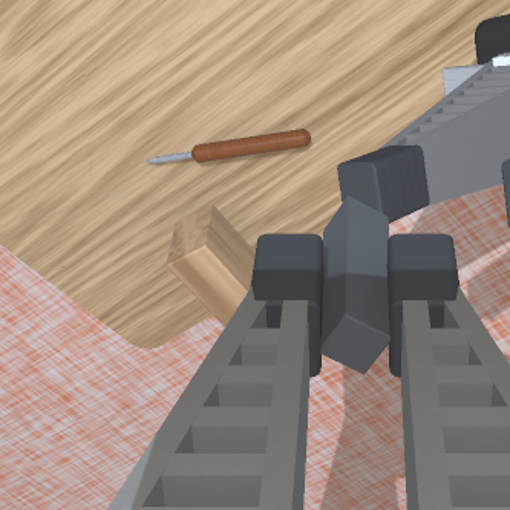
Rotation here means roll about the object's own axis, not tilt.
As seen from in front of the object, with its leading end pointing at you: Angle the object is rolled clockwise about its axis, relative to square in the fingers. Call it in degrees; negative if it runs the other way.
-31
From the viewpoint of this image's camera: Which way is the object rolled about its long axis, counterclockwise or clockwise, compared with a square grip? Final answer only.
clockwise
